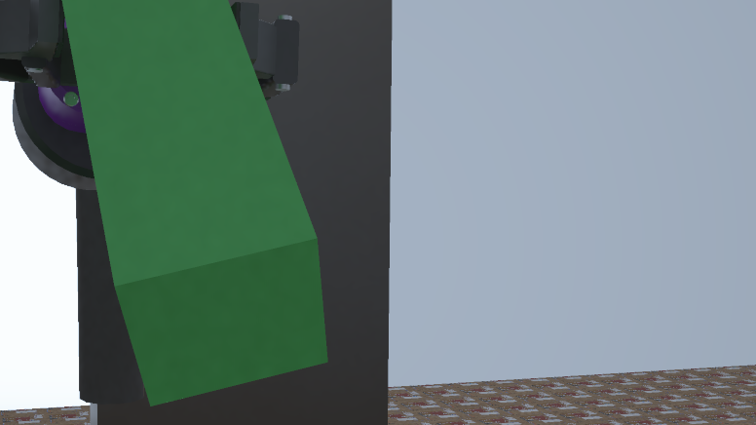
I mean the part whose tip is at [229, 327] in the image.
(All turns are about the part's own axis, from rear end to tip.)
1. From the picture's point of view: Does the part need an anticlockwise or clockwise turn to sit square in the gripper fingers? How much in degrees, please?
clockwise, 17°

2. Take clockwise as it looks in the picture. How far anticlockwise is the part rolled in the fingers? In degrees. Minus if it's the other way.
+17
